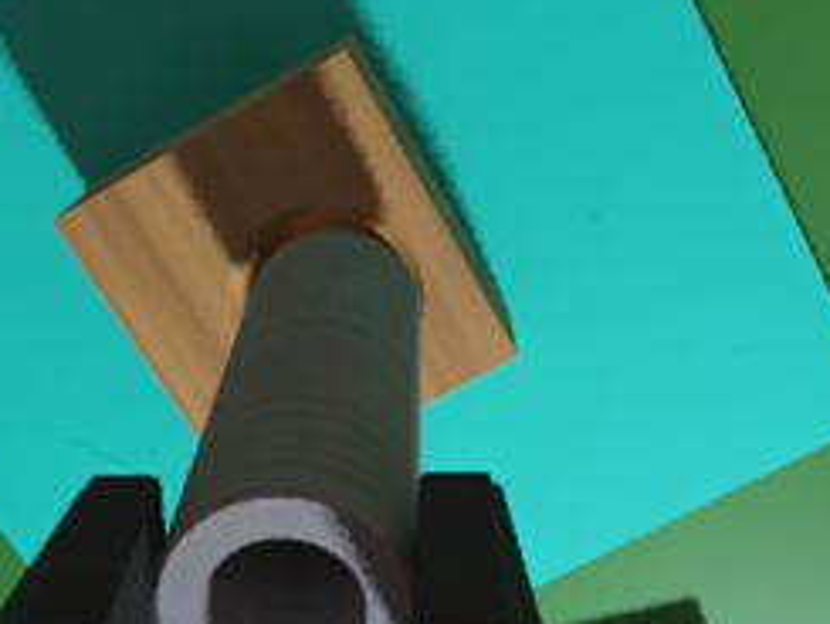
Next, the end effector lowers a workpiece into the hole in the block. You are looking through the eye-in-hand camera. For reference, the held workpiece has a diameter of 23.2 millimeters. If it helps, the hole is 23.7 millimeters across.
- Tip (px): x=336, y=313
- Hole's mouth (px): x=325, y=300
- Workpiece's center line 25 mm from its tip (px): x=323, y=387
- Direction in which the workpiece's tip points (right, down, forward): [0.00, -0.42, 0.91]
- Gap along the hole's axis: 9 mm
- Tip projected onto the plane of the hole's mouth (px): x=339, y=295

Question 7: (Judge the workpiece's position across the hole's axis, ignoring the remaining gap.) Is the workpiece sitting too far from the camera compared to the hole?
No

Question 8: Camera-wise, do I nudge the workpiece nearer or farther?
farther

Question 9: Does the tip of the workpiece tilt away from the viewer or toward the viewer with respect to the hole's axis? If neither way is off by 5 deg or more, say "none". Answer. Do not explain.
none

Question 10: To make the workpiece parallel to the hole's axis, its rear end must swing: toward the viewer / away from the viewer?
Toward
